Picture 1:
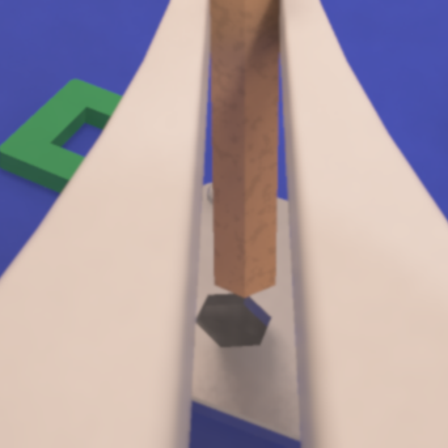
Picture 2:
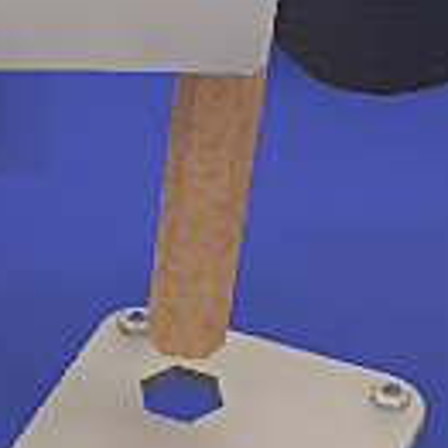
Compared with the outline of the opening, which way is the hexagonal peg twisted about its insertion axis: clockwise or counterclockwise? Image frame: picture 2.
It's twisted counterclockwise.
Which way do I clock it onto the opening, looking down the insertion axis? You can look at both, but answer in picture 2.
Clockwise
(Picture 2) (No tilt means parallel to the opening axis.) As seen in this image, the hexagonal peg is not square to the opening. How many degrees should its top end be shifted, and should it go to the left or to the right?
3 degrees, to the left
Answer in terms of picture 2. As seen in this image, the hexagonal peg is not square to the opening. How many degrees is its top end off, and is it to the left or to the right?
3 degrees, to the right
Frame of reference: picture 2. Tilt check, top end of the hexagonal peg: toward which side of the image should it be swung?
Left
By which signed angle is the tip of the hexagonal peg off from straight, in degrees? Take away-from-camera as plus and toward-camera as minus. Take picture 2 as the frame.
-9°
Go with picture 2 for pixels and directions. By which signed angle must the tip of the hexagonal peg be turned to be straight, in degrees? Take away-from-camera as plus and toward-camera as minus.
+9°
